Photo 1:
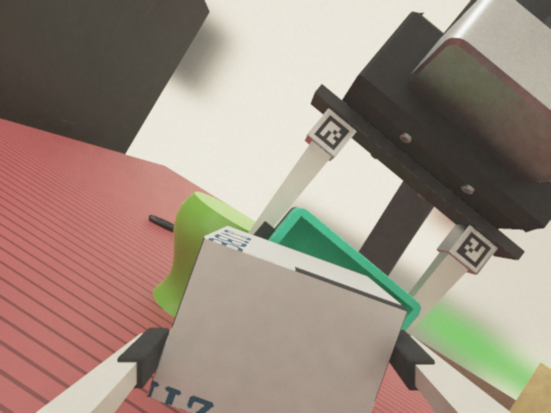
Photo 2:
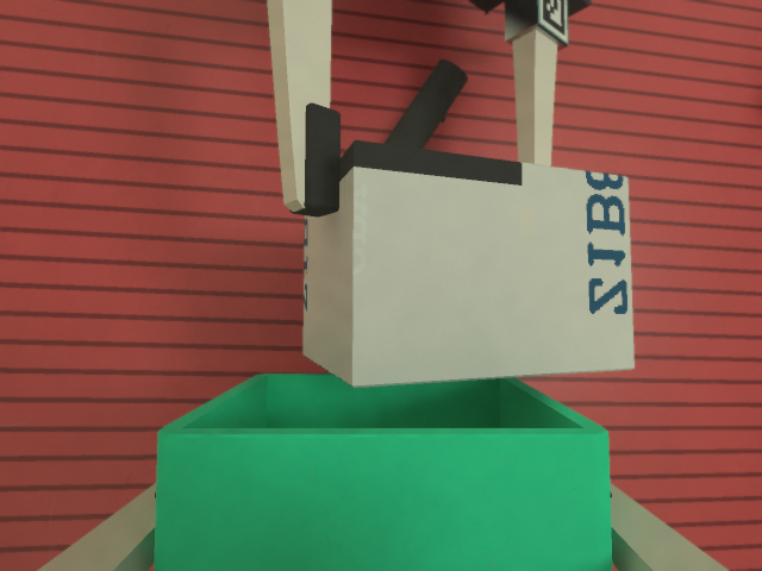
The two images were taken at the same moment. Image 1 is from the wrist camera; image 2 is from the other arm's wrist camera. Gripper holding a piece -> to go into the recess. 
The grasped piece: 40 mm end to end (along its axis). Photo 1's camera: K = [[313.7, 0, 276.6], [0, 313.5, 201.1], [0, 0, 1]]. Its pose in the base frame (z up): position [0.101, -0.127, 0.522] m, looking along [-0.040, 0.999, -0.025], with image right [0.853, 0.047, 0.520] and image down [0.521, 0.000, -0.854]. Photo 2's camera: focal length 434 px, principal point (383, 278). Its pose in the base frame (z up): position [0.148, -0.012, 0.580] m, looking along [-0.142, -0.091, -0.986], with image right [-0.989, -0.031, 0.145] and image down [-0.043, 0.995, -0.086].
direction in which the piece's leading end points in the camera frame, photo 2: [0.00, 1.00, -0.06]
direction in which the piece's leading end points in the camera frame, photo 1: [0.00, 0.00, 1.00]
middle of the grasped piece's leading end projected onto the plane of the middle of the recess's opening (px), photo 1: (277, 301)
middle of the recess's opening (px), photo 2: (383, 394)
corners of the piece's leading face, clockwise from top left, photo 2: (302, 355), (498, 348), (634, 369), (352, 388)
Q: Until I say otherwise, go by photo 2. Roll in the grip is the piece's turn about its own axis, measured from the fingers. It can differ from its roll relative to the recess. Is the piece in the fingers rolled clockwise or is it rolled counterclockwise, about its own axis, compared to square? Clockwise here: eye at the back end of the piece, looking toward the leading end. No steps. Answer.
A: clockwise
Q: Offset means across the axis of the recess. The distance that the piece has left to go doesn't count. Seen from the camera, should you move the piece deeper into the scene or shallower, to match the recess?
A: Shallower
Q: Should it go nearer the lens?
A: Yes
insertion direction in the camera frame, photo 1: [0.00, 0.01, 1.00]
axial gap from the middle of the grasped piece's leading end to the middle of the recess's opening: 5.4 mm
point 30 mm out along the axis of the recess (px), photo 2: (383, 249)
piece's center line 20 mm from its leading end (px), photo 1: (277, 325)
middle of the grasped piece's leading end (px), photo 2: (449, 361)
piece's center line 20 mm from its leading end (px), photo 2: (448, 274)
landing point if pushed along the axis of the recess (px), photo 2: (449, 385)
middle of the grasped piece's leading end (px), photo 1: (277, 306)
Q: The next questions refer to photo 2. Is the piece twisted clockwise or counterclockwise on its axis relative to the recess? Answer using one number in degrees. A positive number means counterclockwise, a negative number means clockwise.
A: 20
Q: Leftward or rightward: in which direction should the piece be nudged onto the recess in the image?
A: Leftward
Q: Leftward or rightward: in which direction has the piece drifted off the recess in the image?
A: Rightward
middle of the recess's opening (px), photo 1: (320, 306)
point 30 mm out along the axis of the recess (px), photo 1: (333, 337)
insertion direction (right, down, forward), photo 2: [0.00, 1.00, -0.06]
